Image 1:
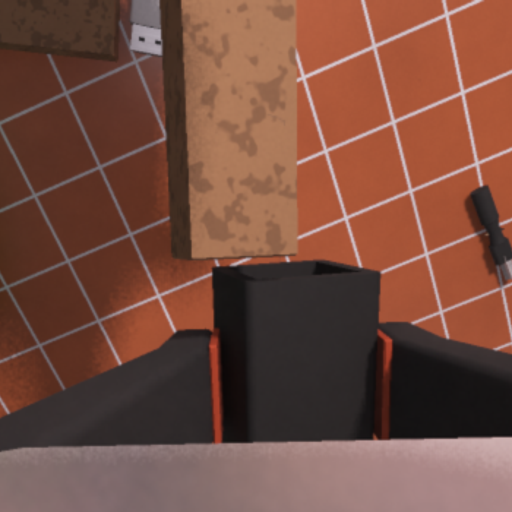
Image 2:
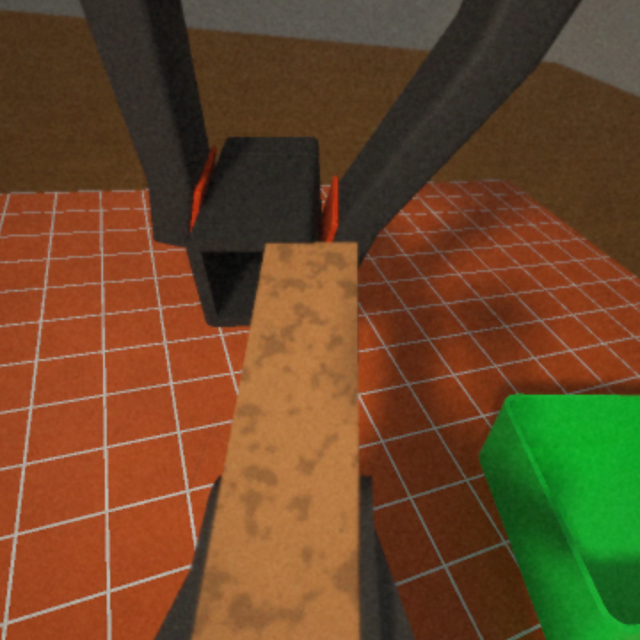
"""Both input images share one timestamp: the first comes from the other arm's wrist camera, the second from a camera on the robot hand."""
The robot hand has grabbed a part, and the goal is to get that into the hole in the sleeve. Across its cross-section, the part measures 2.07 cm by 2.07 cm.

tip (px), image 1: [230, 257]
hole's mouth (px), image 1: [289, 269]
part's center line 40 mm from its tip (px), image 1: [224, 46]
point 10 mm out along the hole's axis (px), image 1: [289, 224]
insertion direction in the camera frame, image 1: [0.04, 0.96, 0.26]
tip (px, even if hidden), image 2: [314, 273]
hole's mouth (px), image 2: [254, 286]
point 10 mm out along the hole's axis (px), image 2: [249, 314]
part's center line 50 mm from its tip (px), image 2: [298, 481]
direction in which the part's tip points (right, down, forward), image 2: [0.00, -0.70, 0.71]
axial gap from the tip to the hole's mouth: 4.4 mm
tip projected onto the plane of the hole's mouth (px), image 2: [315, 262]
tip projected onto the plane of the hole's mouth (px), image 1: [231, 278]
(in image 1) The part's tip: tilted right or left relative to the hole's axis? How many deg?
0°
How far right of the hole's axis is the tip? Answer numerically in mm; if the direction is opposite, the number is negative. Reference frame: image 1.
-12.7
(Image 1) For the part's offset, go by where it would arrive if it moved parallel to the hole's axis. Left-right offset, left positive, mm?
12.7 mm
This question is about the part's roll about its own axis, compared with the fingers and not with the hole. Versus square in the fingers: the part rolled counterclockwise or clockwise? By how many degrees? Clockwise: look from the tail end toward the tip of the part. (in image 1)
counterclockwise, 1°
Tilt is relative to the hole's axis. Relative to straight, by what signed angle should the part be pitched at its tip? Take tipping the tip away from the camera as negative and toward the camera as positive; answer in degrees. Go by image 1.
-4°
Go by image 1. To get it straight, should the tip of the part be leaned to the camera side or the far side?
Lean it 4° to the far side.
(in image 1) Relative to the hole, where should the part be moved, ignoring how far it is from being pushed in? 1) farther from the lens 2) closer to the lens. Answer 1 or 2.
1
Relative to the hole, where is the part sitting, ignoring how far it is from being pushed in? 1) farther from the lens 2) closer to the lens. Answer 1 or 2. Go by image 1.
2
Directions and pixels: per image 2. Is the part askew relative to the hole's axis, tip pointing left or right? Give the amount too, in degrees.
0°
